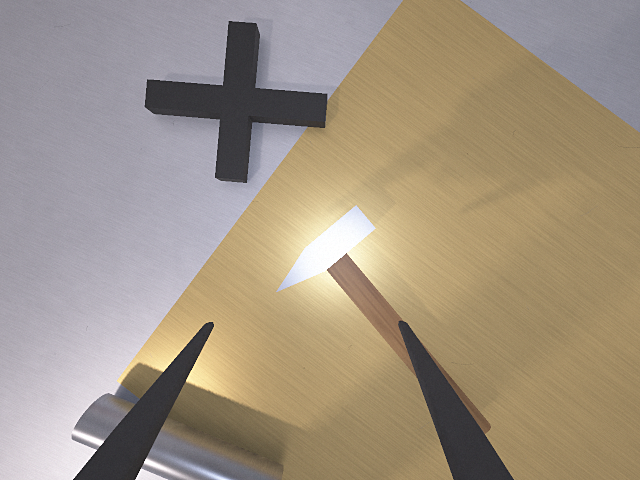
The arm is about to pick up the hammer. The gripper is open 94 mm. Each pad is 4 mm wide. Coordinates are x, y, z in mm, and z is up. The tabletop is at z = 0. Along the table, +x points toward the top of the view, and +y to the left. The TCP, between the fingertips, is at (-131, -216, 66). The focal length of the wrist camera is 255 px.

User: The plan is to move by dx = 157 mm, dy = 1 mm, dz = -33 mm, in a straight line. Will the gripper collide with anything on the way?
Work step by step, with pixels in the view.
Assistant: Path of the gripper's tip: (305, 323) to (307, 59)
Height above the table: 66 mm to 34 mm
Nothing is in the way.
Answer: No

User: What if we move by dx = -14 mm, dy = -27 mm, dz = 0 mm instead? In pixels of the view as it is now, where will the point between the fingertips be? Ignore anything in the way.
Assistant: (358, 350)

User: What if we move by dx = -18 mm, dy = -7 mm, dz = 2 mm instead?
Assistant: (319, 361)

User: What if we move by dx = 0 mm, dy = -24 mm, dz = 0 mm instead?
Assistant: (353, 324)

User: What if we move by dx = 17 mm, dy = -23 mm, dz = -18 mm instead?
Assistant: (346, 284)

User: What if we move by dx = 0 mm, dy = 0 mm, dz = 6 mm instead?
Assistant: (304, 328)

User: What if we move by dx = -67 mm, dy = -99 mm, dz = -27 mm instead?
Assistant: (471, 420)

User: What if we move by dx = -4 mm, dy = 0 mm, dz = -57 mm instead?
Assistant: (311, 303)

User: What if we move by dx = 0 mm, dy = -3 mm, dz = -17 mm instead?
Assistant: (313, 314)
